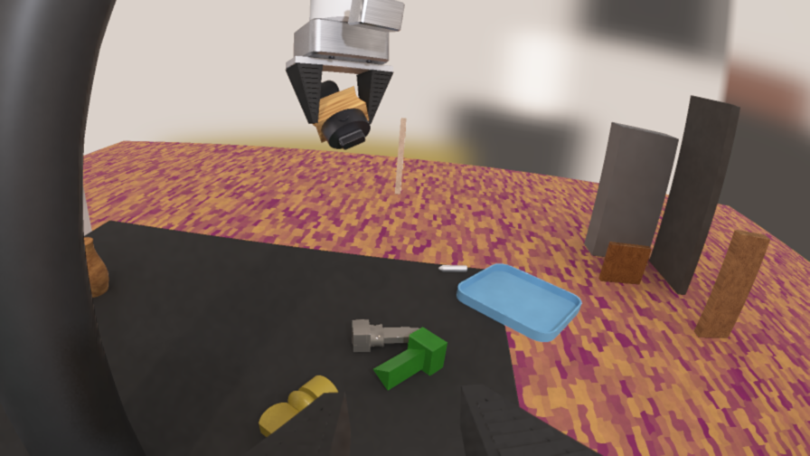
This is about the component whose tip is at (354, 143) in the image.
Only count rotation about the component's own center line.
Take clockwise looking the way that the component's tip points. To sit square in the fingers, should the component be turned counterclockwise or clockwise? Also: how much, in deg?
Counterclockwise, 30°
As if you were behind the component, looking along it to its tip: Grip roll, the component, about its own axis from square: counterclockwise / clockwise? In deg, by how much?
Clockwise, 30°
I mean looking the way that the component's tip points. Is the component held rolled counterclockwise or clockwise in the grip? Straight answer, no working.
Clockwise
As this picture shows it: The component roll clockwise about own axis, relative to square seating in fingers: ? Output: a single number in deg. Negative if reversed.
-30
